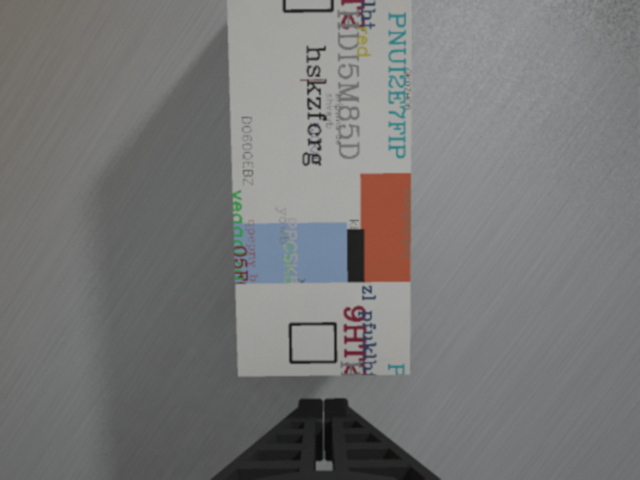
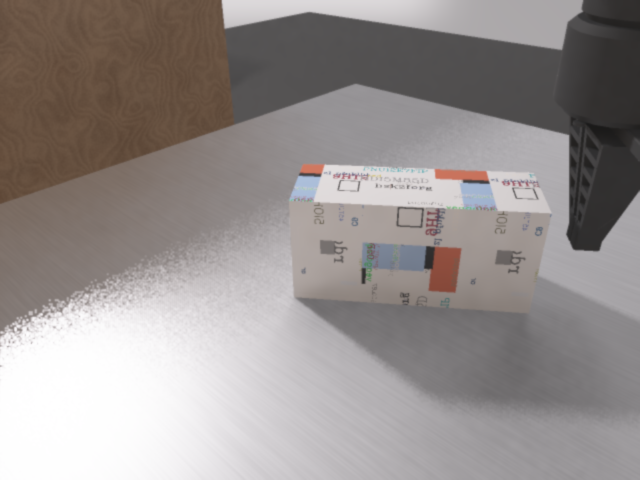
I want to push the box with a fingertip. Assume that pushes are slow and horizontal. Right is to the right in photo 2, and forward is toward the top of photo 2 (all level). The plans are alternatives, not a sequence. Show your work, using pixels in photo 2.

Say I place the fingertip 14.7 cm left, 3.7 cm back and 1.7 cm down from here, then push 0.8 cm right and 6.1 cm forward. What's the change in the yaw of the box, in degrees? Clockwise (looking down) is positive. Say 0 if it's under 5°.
Center of mass: (412, 235)
Path: (287, 322) to (307, 250)
Looking along the push, its line passes 5.6 cm left of the center of mass.
Pushing on the left turns it clockwise.
Answer: 34

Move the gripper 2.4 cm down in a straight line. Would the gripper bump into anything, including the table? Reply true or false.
Path of the gripper's tip: (582, 242) to (571, 281)
Height above the table: 3.0 cm to 0.6 cm
Nothing is in the way.
Answer: false

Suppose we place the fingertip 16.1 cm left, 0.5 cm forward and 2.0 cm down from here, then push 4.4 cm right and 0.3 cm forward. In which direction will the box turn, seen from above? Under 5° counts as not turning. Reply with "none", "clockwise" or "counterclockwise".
Center of mass: (412, 235)
Path: (263, 273) to (346, 269)
The line of the push goes through the center of mass.
That leaves almost no lever to turn it.
Answer: none
